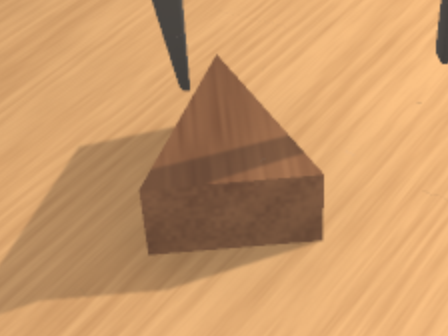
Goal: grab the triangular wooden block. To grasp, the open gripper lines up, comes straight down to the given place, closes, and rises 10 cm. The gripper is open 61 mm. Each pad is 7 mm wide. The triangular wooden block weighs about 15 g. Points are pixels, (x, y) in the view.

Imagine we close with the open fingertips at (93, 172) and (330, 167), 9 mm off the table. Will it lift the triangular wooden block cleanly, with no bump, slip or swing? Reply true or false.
true
